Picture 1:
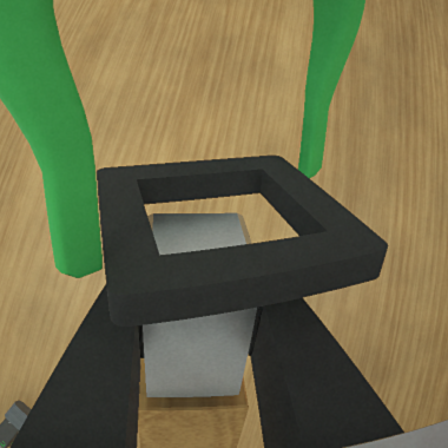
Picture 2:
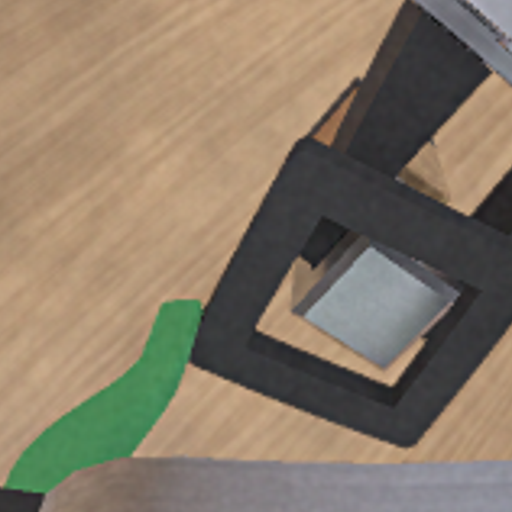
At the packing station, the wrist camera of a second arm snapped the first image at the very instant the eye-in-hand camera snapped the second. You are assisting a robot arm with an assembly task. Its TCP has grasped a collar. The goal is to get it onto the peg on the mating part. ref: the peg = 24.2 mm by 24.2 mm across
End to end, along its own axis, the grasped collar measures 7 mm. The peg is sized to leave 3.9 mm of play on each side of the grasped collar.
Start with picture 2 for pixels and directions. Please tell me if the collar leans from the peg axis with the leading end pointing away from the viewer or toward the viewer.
Toward

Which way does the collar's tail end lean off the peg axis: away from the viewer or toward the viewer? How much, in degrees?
1.8 degrees away

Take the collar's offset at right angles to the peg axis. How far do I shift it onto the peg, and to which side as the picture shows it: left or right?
3.1 mm to the right

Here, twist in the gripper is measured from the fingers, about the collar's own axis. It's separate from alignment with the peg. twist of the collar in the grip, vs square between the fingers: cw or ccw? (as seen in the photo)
cw

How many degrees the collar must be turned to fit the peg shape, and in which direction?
10.8° clockwise

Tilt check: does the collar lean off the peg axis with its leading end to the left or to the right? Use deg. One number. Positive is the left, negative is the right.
-1.1

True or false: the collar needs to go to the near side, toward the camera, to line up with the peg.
False
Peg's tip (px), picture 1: [198, 236]
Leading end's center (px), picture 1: [220, 231]
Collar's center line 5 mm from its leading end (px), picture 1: [221, 211]
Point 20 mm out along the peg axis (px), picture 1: [202, 150]
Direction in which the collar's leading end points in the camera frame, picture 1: [0.01, 0.93, 0.36]
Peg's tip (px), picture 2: [377, 310]
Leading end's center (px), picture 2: [360, 300]
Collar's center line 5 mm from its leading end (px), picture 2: [360, 315]
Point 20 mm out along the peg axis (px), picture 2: [382, 372]
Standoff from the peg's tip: 1.6 mm
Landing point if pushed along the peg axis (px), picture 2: [359, 295]
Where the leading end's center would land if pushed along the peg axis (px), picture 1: [220, 237]
